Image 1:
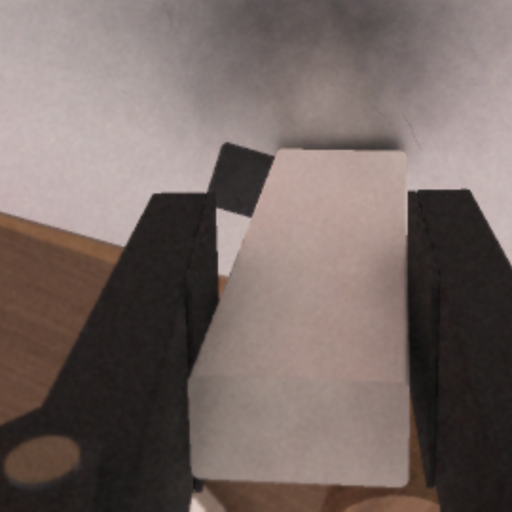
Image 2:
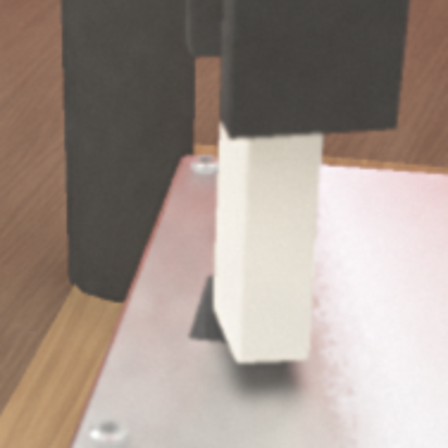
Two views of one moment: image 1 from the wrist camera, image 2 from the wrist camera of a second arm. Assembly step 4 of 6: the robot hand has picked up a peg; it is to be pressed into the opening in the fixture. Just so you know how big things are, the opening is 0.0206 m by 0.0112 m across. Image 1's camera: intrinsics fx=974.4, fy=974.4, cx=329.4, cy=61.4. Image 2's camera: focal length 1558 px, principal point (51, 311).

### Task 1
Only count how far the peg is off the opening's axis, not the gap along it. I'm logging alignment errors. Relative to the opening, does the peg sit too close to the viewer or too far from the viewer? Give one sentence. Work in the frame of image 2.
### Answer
It sits too close to the viewer.
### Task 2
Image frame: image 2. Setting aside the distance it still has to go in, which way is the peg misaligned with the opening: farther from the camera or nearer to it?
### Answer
Nearer
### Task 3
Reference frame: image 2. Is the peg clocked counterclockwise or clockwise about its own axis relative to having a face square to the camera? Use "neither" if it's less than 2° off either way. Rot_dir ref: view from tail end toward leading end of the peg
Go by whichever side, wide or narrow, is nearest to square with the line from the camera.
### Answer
counterclockwise
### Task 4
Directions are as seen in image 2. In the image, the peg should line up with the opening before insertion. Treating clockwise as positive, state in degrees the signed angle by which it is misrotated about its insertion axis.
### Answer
-18.4°
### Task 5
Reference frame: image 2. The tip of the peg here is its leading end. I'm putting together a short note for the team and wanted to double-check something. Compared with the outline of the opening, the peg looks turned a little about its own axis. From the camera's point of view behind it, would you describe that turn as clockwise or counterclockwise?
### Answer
Counterclockwise
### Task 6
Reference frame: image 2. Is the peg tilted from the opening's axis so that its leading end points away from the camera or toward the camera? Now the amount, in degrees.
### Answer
toward, 5.5°
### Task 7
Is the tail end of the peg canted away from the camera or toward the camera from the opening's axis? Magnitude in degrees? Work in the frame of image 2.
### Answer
away, 5.5°
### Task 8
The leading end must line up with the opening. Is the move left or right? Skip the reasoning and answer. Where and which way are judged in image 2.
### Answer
left
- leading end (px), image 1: (341, 182)
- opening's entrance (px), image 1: (275, 191)
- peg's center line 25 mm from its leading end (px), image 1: (329, 248)
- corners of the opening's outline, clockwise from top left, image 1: (223, 140), (347, 178), (325, 239), (203, 203)
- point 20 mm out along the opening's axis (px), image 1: (270, 245)
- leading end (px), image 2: (259, 330)
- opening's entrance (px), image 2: (232, 309)
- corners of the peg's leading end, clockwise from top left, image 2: (213, 304), (280, 301), (309, 358), (237, 362)
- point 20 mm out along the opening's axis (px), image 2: (236, 195)
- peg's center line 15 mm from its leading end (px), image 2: (264, 239)
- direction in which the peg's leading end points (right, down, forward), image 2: [0.01, 0.90, 0.43]
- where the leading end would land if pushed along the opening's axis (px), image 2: (259, 342)
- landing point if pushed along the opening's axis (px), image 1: (340, 177)
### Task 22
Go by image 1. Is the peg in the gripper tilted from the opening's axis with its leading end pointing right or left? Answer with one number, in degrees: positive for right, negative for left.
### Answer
+5.3
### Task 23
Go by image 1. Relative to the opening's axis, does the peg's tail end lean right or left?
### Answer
left
